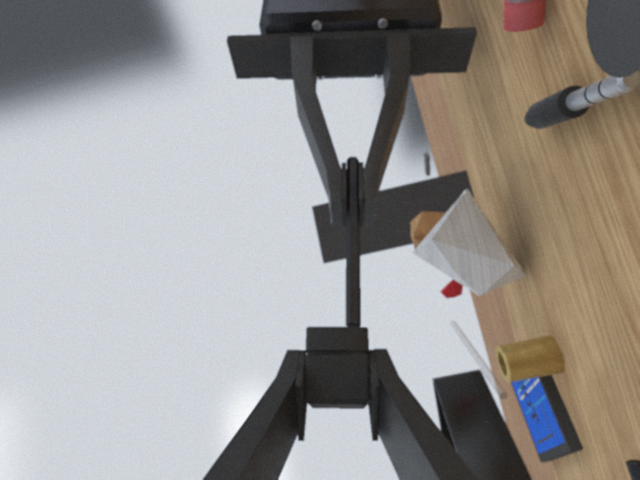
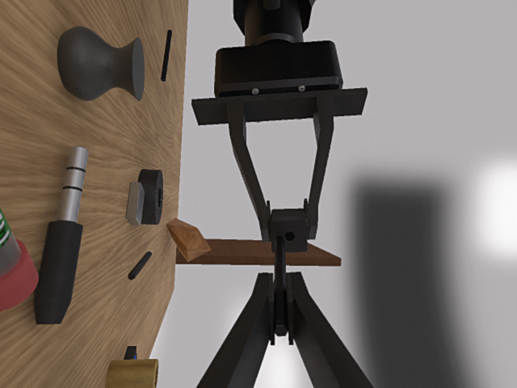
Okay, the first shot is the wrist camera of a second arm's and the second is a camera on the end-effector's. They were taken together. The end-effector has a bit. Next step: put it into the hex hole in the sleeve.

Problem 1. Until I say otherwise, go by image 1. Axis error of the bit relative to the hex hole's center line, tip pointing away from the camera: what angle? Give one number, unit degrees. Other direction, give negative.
-3
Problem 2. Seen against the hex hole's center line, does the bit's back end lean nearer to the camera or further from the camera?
further
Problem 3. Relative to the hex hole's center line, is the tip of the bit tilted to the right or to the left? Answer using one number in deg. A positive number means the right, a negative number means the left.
0
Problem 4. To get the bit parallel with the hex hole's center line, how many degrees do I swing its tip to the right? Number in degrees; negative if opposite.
0
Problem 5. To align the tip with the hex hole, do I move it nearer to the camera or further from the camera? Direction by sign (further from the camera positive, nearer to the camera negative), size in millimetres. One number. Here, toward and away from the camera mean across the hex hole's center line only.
0
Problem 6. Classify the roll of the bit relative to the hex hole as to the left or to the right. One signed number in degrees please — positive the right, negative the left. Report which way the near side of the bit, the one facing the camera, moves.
5
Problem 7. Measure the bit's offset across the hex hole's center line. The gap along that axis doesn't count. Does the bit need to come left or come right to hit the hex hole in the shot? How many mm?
Left, 6 mm
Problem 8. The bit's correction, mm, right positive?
-6 mm
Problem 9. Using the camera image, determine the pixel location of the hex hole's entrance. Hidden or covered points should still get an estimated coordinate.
(337, 333)
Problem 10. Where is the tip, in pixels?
(353, 326)
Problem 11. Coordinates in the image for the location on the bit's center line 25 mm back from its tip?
(353, 262)
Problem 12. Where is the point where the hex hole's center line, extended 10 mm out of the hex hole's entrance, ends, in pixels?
(337, 306)
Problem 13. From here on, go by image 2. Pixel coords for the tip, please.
(279, 239)
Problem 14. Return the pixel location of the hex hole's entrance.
(289, 236)
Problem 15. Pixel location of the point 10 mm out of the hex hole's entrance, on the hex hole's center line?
(289, 243)
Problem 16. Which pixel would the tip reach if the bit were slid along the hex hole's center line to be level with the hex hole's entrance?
(279, 237)
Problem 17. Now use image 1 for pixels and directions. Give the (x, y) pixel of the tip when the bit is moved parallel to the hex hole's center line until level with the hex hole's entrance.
(353, 334)
